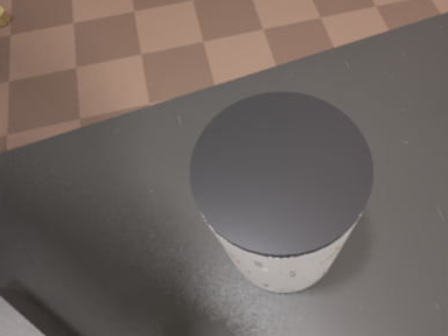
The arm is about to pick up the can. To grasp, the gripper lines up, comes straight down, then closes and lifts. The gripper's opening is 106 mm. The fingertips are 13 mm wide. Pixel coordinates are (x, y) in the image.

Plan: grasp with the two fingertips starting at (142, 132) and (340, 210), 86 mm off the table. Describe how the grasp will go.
A finger hits the can on the way in.
